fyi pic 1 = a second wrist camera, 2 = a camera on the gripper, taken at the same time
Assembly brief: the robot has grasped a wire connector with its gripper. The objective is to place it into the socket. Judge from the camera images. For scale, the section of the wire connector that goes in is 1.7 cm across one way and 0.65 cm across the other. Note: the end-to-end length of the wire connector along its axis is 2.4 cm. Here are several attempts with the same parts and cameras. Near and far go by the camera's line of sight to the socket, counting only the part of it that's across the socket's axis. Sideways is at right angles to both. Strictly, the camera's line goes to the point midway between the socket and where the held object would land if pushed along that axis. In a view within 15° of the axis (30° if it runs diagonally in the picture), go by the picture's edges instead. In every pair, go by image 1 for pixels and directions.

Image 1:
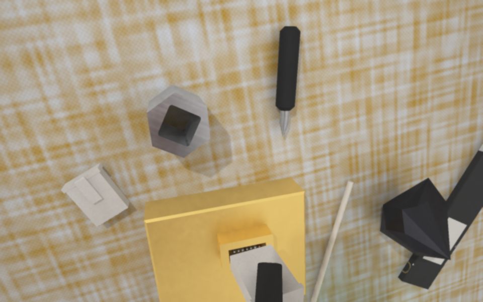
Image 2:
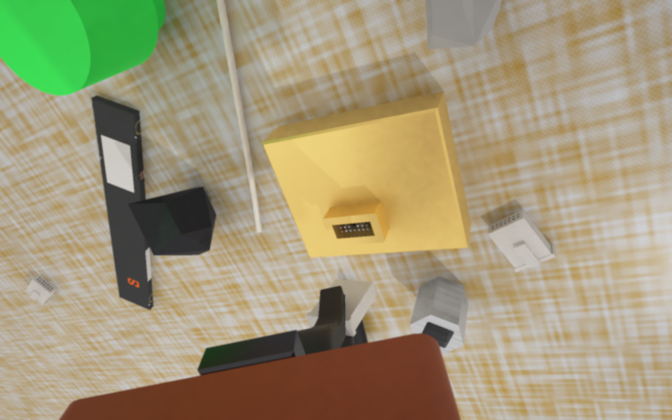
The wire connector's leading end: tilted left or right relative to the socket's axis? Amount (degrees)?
Left, 5.2°
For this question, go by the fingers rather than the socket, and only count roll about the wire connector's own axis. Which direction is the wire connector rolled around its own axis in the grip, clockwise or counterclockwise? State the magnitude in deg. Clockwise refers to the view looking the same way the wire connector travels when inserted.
0.0°
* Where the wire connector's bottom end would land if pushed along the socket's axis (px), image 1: (238, 228)
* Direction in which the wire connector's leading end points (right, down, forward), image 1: [-0.36, -0.37, 0.86]

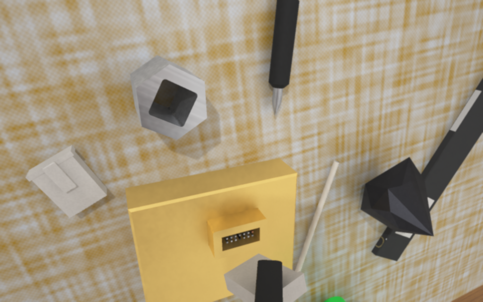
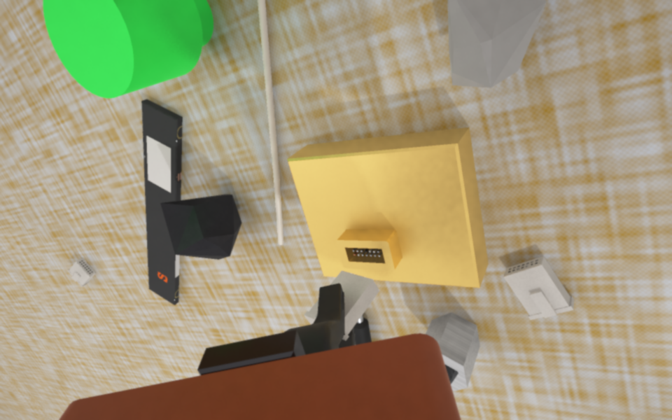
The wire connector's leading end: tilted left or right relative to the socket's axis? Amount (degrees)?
Left, 20.2°
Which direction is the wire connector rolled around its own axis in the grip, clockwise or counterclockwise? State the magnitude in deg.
Counterclockwise, 1.3°
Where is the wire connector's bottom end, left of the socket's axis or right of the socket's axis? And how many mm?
Left, 6 mm
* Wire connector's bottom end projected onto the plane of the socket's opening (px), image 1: (228, 243)
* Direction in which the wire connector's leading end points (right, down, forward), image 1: [-0.58, -0.05, 0.81]

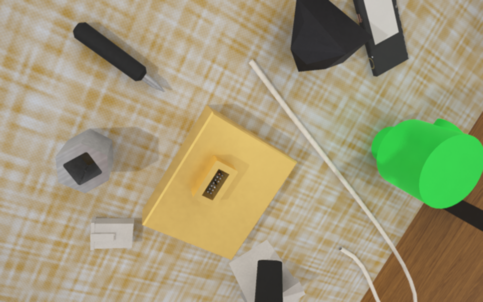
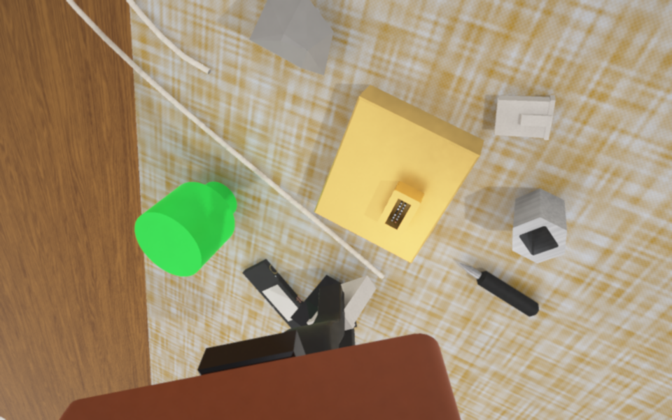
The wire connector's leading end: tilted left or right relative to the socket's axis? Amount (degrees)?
Left, 3.3°
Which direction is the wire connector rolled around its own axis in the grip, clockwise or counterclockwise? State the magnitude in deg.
Counterclockwise, 21.6°
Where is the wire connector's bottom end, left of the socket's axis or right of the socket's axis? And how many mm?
0 mm
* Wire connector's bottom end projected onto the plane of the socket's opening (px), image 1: (218, 189)
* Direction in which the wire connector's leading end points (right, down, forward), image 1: [-0.36, -0.37, 0.86]

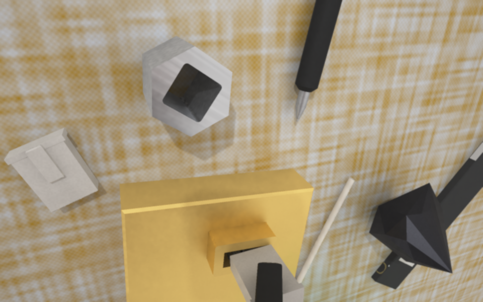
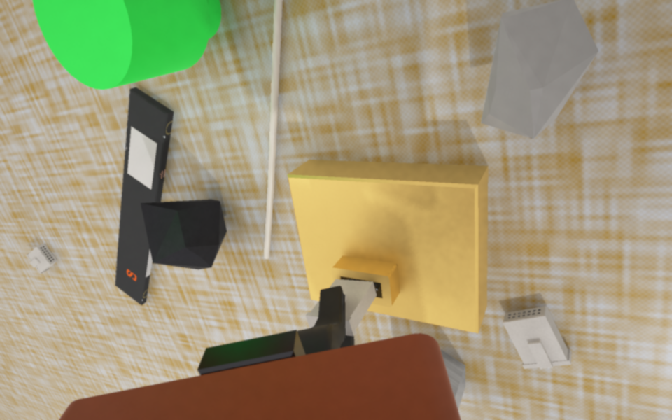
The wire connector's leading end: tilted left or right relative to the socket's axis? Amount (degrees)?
Left, 1.2°
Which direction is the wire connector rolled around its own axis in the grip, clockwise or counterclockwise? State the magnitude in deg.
0.0°
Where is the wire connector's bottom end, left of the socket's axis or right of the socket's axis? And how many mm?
Right, 2 mm
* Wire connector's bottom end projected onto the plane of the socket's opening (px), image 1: (250, 255)
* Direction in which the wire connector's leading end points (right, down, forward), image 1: [-0.36, -0.37, 0.86]

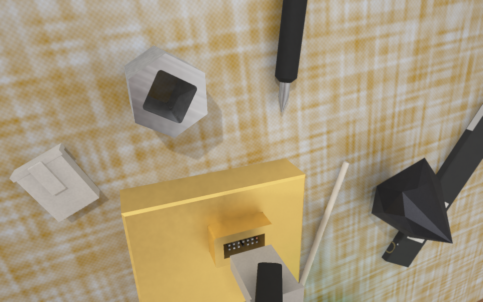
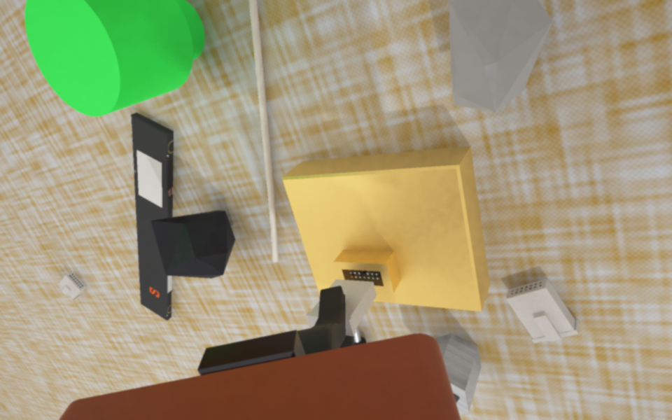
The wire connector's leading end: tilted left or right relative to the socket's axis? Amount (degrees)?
0.0°
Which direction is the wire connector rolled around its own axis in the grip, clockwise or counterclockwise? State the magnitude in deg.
0.0°
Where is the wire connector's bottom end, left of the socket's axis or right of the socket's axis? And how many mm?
0 mm
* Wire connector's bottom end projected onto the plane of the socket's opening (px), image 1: (244, 246)
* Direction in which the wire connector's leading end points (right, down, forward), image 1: [-0.36, -0.37, 0.86]
